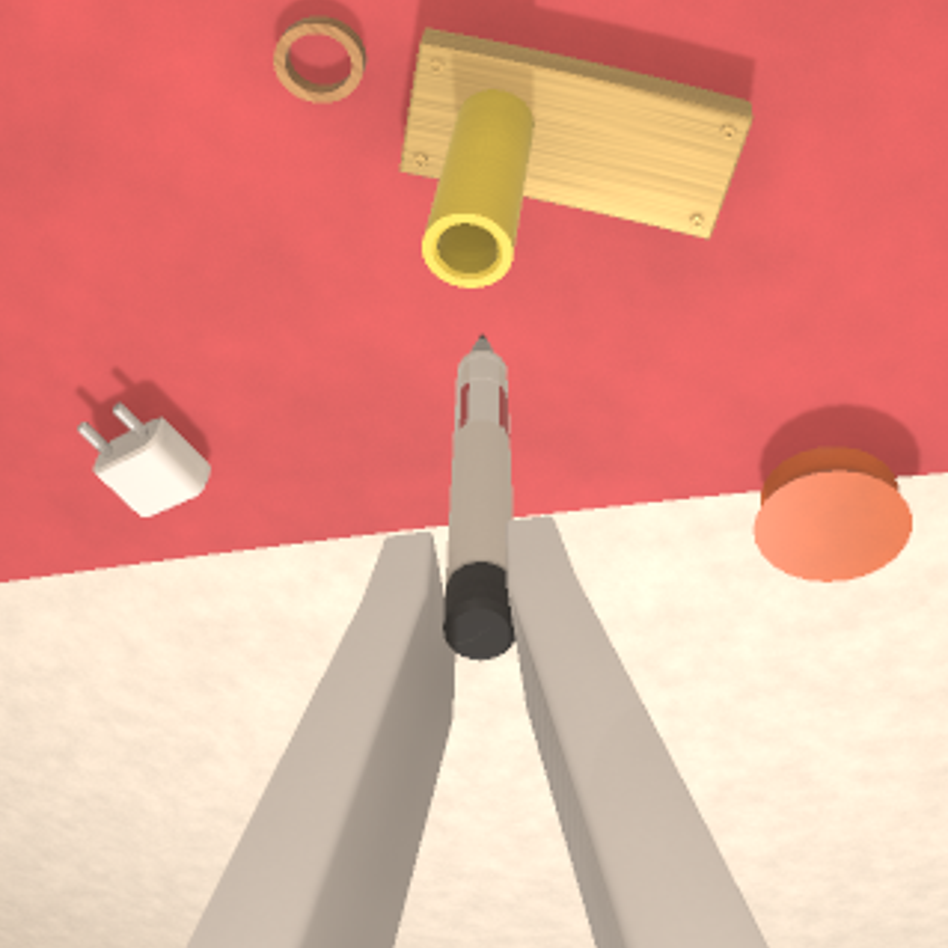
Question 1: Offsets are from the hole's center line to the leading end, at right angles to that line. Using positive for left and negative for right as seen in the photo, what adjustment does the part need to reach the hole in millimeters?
+7.0 mm

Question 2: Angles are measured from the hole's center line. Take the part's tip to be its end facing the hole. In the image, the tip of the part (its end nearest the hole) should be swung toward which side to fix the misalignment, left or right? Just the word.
right

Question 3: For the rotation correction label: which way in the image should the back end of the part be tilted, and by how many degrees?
Left, 2.9°

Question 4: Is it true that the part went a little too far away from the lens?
Yes

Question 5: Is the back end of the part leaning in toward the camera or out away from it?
toward

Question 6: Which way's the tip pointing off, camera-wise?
Away from the camera.

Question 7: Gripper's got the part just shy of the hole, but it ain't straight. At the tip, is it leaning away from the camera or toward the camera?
Away
